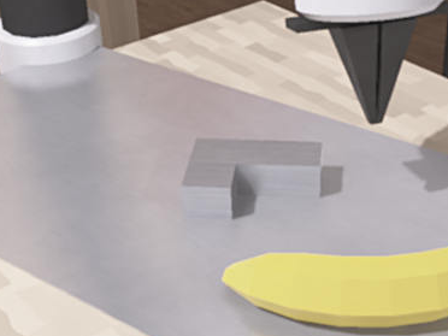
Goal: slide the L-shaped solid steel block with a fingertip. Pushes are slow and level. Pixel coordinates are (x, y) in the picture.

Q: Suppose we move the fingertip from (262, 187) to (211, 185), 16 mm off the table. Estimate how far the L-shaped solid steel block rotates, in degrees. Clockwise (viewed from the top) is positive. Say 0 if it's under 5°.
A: 24
